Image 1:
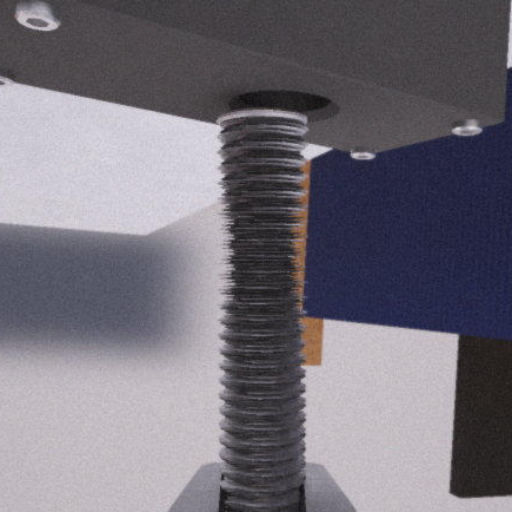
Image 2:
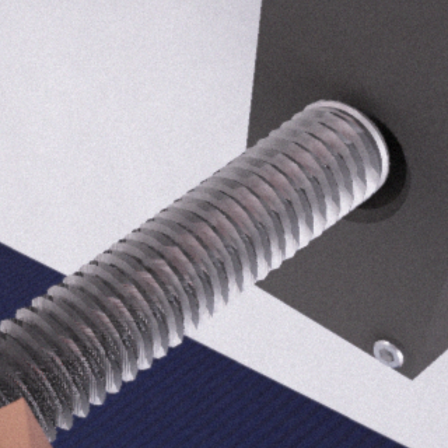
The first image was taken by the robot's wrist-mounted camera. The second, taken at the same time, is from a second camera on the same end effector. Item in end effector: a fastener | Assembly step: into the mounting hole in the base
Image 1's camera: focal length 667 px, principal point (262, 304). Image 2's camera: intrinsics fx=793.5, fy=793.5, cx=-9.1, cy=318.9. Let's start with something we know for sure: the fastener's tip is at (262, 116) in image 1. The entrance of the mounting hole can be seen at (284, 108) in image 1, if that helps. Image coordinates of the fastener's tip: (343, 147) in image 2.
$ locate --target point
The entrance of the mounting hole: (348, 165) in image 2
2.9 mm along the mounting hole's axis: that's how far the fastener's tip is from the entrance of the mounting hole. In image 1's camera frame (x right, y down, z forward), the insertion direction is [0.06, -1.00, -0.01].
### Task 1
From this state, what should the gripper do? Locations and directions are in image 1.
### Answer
Swing the fastener's rear end 3° to the left and 4° nearer to the camera, pivoting on its tip. Shift the fastener 0.46 cm to the right and 0.27 cm further from the camera. Then push it straight in.
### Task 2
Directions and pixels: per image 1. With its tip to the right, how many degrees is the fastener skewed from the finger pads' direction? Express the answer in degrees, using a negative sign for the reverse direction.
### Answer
0
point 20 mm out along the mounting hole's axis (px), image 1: (278, 199)
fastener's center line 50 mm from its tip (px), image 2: (136, 300)
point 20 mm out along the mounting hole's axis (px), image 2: (276, 215)
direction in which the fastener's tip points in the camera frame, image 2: [0.79, -0.55, 0.26]
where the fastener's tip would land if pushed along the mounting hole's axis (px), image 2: (353, 140)
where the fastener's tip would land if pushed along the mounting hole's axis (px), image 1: (263, 103)
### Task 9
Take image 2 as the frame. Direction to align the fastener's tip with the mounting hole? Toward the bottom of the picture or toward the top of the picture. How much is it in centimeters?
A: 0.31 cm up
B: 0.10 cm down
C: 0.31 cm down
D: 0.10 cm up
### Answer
C
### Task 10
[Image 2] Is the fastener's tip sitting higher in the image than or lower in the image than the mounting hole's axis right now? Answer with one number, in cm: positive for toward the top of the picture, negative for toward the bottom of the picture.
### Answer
0.31
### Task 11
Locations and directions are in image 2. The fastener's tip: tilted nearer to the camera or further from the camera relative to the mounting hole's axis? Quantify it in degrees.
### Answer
nearer, 5°
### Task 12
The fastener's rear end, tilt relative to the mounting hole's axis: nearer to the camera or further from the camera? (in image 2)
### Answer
further
